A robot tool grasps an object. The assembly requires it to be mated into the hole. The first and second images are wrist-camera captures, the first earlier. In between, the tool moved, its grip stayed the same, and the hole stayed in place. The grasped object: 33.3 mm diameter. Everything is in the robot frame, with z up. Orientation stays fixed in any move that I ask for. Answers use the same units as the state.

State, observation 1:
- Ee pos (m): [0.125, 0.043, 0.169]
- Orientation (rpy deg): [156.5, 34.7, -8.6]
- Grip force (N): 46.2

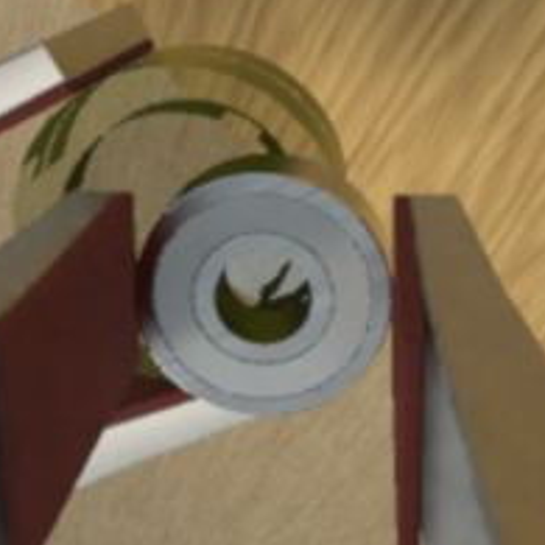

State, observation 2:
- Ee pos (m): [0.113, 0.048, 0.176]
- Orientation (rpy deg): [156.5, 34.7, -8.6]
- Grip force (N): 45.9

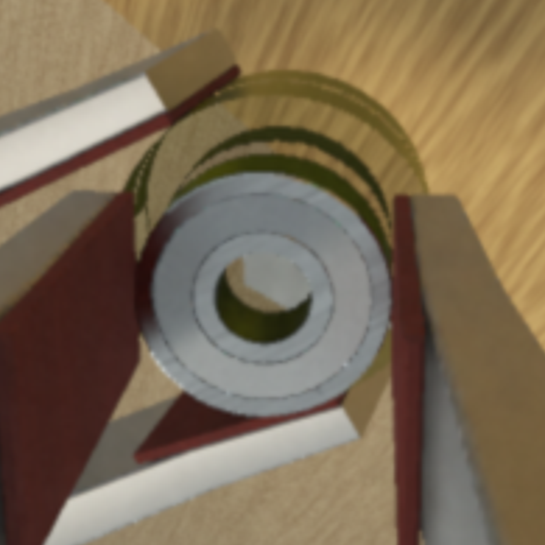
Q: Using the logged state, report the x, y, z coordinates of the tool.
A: [0.113, 0.048, 0.176]

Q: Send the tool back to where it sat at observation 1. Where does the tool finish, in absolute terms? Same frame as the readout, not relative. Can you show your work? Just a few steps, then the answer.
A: Now at [0.113, 0.048, 0.176]
Move by [0.012, -0.005, -0.007]
x: 0.113 + 0.012 = 0.125
y: 0.048 - 0.005 = 0.043
z: 0.176 - 0.007 = 0.169
So: [0.125, 0.043, 0.169]
